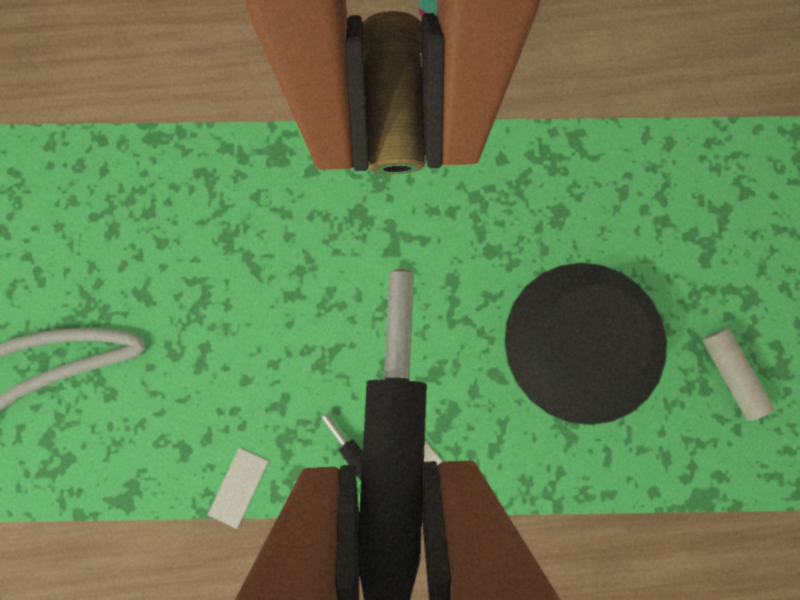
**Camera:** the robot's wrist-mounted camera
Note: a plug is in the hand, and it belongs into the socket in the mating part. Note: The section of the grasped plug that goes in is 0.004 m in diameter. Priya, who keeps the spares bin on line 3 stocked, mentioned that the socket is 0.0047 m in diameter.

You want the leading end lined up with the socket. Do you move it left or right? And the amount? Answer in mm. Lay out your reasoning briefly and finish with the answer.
Leading end at (401, 270), socket at (397, 168)
Gap along the axis ≈ 16.7 mm
Pushed straight in, it lands at (397, 168)
Its miss has a component of 0.4 px right
Scale that way ≈ 6.15 px/mm
Offset = 0.4 / 6.15 = 0.1 mm
Final answer: 0.1 mm left
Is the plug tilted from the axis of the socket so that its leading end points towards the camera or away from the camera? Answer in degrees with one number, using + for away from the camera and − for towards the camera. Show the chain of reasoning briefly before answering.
If it were straight, the plug would be seen about 86° from end-on
It's seen about 76° from end-on
Its rear end leans 86 - 76 = 10° towards the camera, so its leading end points away from the camera
Final answer: 10
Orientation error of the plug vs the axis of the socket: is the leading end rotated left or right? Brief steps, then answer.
Leading end at (401, 270)
30 mm back along its center line: (393, 461)
If it were straight, that would be at (409, 457)
The difference has a component of 16.5 px left
At about 6.4 px/mm, that's 16.5 / 6.4 = 2.6 mm
Its rear end leans asin(2.6 / 30) = 5° that way, so its leading end points right
Final answer: right
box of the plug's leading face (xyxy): [393, 268, 410, 272]
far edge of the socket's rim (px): (397, 171)
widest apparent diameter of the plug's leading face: 17 px
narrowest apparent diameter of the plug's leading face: 4 px
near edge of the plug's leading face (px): (402, 268)
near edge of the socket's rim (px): (397, 165)
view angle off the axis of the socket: 78°
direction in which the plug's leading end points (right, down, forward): [0.05, -0.98, 0.21]
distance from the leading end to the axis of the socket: 0.2 mm
